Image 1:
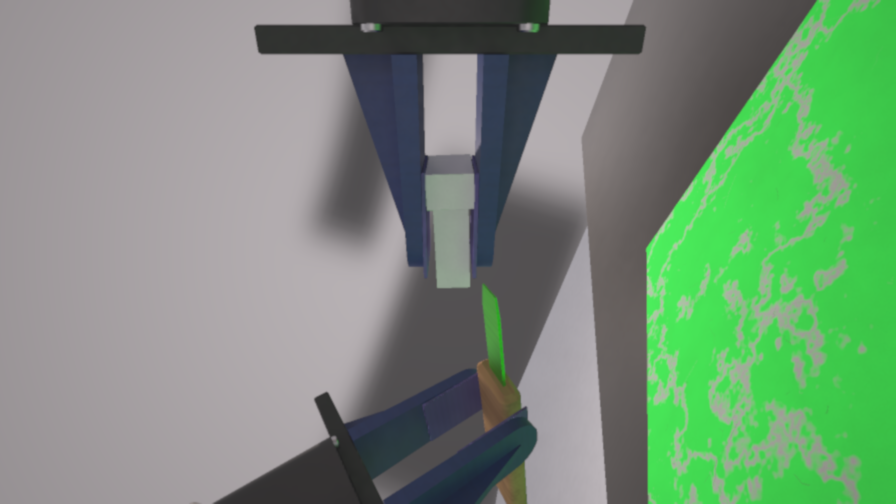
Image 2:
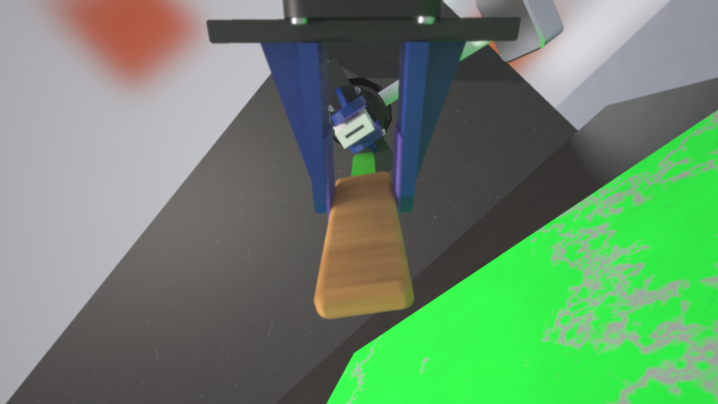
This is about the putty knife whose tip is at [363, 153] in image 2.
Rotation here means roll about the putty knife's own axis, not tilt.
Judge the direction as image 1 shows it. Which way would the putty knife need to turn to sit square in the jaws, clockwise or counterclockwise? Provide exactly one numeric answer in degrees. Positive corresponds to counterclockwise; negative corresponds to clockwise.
10
